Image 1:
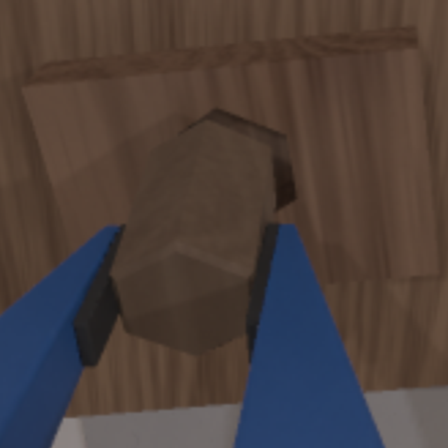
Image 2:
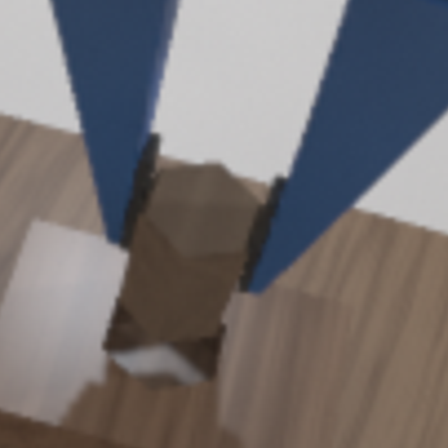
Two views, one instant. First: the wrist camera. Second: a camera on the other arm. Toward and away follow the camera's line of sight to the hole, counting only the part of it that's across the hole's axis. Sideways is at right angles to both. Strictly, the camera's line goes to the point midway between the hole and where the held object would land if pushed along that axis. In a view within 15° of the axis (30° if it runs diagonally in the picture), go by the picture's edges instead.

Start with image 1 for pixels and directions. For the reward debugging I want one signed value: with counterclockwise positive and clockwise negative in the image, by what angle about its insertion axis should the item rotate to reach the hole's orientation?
5°
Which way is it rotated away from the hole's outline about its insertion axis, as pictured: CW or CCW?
CW
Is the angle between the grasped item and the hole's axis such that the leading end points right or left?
Left
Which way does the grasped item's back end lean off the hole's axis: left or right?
Right
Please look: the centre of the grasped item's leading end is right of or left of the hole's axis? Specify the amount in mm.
Left, 2.5 mm
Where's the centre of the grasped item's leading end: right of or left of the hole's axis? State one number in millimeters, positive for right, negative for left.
-2.5
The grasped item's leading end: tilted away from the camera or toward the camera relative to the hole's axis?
Toward
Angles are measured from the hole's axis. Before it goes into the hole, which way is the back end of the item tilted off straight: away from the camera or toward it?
The back end is tilted 7° away from the camera.
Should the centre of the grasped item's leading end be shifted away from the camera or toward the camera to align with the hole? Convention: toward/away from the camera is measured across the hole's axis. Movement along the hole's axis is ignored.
Away
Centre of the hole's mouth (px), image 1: (229, 173)
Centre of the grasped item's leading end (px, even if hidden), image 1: (215, 172)
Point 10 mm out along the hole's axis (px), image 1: (221, 199)
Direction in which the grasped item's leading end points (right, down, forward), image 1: [-0.04, -0.56, 0.83]
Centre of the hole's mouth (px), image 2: (165, 337)
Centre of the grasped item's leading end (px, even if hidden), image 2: (174, 296)
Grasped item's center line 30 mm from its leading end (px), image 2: (199, 220)
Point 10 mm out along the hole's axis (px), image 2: (173, 309)
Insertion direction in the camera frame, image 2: [-0.02, 0.60, 0.80]
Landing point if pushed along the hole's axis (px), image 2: (168, 319)
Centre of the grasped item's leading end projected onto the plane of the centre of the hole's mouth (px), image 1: (223, 151)
